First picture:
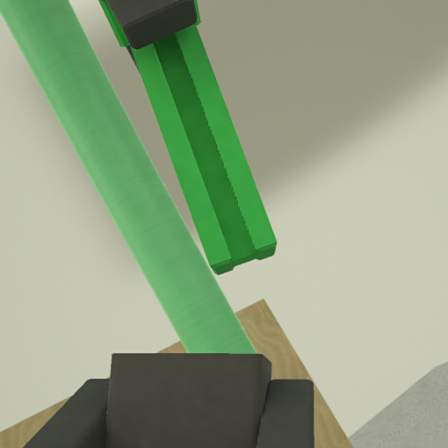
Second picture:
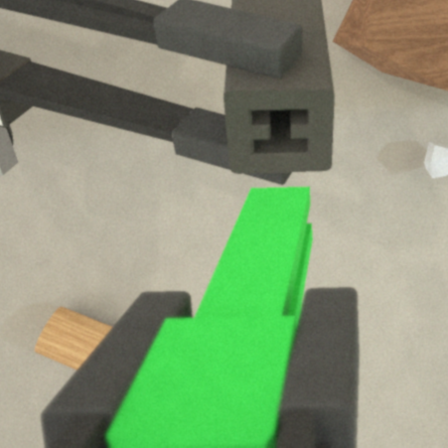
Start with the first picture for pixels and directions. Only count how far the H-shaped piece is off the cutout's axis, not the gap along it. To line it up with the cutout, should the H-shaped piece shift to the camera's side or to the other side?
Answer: the other side
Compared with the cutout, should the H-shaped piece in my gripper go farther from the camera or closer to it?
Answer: It should go farther from the camera.
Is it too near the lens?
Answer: Yes
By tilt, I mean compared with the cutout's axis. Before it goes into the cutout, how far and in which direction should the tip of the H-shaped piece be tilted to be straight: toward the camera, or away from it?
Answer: 5° toward the camera
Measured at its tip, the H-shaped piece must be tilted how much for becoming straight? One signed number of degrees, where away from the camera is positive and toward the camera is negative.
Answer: -5°
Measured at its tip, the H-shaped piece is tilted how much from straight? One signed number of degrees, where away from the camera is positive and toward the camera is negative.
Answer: +5°
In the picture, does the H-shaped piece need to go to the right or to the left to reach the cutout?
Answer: It needs to go to the left.
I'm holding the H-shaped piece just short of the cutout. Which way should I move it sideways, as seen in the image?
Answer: Left.
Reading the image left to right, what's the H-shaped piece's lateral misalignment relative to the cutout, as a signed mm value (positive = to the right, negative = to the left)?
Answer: +9 mm
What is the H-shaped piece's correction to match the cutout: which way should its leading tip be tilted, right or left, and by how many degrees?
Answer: Left, 22 degrees
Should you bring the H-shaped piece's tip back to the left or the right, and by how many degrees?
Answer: The left, 22°
